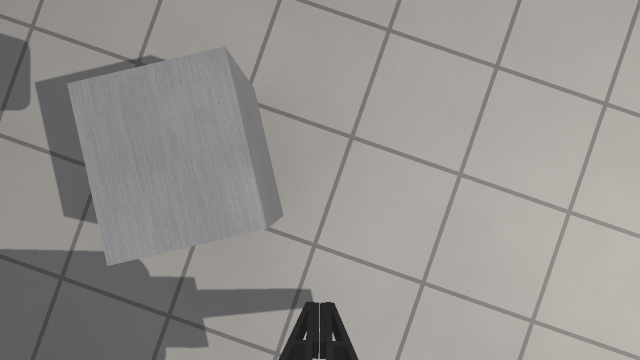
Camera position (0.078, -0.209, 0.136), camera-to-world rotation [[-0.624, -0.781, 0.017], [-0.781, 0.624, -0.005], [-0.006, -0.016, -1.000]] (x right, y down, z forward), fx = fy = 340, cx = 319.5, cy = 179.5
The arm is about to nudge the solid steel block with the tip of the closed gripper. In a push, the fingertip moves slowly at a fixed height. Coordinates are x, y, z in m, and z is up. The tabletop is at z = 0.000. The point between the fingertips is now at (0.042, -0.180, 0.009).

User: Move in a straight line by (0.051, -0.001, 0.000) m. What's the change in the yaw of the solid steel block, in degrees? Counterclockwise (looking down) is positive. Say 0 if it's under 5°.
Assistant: 0

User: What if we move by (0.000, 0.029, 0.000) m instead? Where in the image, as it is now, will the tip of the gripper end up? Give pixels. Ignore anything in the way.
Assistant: (258, 359)

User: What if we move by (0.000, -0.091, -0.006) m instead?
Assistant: (502, 158)

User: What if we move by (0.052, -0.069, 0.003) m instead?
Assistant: (378, 84)

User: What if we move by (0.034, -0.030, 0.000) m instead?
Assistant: (325, 190)

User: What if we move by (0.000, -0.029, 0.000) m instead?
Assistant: (381, 261)

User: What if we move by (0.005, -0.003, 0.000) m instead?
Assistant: (317, 293)

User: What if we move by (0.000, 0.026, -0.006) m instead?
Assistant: (267, 346)
